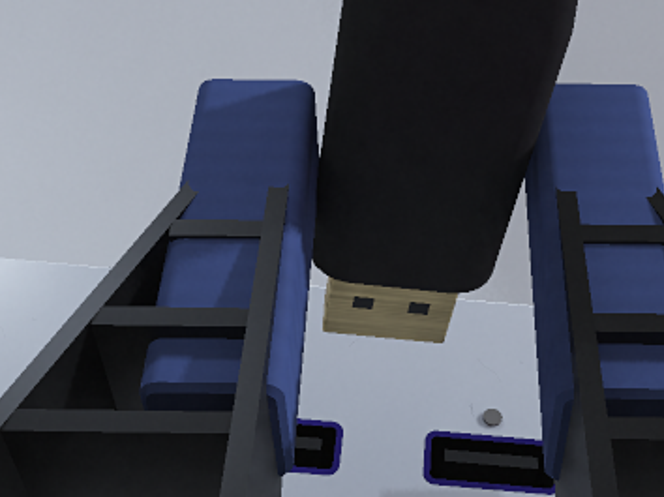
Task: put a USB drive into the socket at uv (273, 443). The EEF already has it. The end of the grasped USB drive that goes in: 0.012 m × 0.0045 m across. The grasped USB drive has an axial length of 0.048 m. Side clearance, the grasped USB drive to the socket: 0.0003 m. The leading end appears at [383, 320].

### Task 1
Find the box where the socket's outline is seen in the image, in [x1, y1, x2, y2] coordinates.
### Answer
[207, 417, 337, 469]
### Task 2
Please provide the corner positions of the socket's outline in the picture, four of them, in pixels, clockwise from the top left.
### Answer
[215, 417], [337, 427], [332, 469], [207, 459]
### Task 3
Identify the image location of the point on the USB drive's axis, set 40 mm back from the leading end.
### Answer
[454, 18]
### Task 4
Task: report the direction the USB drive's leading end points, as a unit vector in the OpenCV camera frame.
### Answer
[-0.15, 0.67, 0.72]
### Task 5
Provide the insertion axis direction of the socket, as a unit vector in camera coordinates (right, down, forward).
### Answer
[-0.08, 0.74, 0.67]
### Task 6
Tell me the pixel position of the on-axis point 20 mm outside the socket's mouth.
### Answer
[273, 316]
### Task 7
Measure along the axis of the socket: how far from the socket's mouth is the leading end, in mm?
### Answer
12.3 mm
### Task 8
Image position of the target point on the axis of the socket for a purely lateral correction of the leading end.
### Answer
[273, 368]
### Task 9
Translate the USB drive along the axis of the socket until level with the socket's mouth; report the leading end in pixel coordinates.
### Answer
[376, 394]
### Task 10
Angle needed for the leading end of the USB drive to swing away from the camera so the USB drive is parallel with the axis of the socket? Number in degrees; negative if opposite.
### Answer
-5
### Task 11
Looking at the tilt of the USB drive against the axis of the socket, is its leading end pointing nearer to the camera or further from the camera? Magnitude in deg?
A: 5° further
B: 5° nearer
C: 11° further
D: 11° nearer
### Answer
A
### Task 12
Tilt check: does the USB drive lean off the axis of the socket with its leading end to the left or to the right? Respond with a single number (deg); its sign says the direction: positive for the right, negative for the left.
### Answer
-4
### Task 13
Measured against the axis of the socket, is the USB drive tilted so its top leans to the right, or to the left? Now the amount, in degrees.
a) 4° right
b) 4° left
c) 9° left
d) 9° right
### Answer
a
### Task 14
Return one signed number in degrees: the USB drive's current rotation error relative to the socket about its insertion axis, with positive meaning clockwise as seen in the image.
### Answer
-3
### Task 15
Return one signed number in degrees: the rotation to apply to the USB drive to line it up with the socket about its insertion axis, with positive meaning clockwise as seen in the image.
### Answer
3
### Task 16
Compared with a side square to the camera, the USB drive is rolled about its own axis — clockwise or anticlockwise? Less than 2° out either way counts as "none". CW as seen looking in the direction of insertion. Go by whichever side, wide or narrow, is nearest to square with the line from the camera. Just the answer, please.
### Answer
Anticlockwise
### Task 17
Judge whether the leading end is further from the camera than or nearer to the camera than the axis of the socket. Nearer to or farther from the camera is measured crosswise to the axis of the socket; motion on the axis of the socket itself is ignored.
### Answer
Further
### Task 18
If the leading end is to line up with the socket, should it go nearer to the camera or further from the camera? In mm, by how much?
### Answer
Nearer, 6.3 mm
